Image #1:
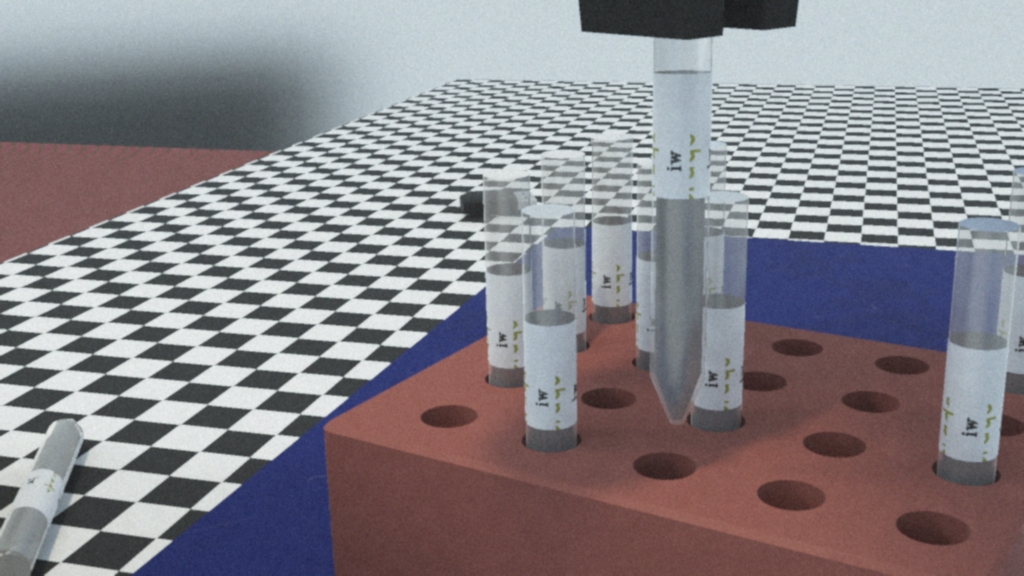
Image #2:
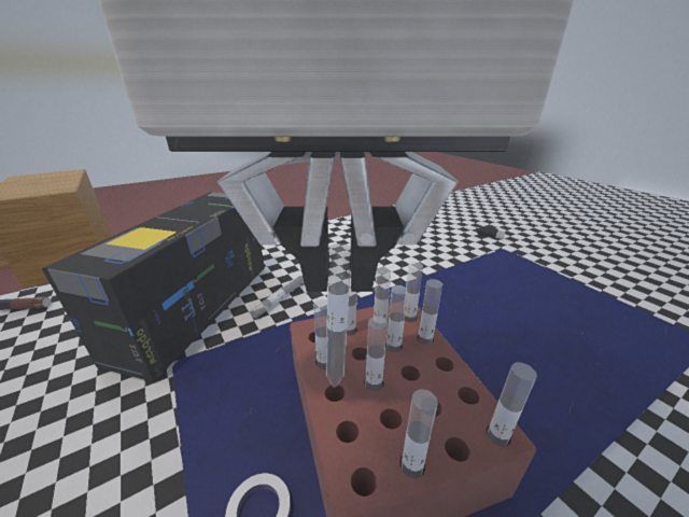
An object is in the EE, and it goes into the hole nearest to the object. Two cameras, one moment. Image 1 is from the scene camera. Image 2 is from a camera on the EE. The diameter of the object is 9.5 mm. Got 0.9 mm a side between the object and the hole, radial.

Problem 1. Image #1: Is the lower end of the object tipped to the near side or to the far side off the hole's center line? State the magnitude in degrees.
3° to the near side
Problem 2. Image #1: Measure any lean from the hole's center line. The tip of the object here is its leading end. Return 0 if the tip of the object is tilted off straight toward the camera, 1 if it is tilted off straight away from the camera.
0
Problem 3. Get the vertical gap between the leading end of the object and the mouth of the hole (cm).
0.9
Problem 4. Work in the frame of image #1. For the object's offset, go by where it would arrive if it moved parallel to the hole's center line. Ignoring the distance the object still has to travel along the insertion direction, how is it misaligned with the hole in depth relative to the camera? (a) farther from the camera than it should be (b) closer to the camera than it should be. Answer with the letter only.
b
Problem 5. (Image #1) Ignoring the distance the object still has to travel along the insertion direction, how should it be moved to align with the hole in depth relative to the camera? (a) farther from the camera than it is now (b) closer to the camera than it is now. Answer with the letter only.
a
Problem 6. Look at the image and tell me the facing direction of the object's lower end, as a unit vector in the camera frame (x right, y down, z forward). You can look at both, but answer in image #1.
[0.02, 0.97, 0.24]
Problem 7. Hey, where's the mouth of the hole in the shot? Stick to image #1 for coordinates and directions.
(664, 465)
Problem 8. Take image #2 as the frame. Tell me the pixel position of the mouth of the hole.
(334, 392)
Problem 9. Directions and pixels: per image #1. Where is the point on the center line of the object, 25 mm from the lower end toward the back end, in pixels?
(679, 283)
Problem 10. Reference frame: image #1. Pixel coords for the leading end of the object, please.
(676, 422)
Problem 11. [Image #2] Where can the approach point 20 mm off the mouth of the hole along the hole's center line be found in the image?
(334, 367)
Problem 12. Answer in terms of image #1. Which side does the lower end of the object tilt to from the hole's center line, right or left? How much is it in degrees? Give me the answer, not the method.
0°
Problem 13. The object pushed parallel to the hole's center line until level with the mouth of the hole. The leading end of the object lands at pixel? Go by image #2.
(334, 396)
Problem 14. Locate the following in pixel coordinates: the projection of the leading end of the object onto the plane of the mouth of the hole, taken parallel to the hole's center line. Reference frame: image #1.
(676, 470)
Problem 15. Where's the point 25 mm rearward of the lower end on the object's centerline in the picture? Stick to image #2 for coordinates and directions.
(335, 349)
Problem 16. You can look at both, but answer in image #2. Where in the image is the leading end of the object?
(334, 385)
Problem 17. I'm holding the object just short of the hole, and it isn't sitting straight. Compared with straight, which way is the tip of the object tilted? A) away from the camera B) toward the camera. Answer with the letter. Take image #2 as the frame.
B
